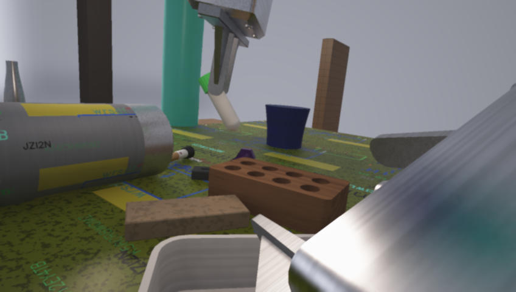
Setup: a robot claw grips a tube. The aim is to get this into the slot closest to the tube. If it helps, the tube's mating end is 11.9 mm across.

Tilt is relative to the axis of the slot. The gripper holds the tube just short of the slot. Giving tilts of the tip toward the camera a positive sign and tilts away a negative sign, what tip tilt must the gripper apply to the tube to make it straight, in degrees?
-8°
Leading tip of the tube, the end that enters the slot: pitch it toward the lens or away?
Away
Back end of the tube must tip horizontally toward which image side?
Right
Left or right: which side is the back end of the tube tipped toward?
Left
